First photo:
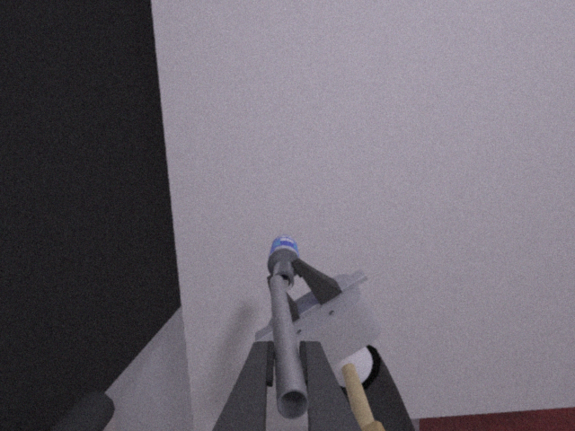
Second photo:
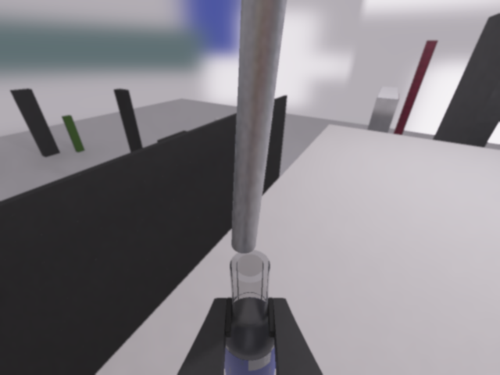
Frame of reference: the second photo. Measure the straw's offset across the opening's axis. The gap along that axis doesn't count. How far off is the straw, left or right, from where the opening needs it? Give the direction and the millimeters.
2.7 mm left
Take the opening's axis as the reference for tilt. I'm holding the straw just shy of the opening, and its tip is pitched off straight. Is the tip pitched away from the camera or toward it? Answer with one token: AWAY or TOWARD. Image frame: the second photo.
AWAY
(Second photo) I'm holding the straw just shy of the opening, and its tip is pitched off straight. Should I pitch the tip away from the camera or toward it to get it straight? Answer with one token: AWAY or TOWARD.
TOWARD
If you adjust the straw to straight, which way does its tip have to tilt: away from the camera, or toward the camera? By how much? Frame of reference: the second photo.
Toward the camera, 2.3 degrees
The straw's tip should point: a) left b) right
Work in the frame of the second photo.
b
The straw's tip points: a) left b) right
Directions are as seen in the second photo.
a
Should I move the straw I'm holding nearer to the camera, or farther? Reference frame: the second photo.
I should move it nearer.
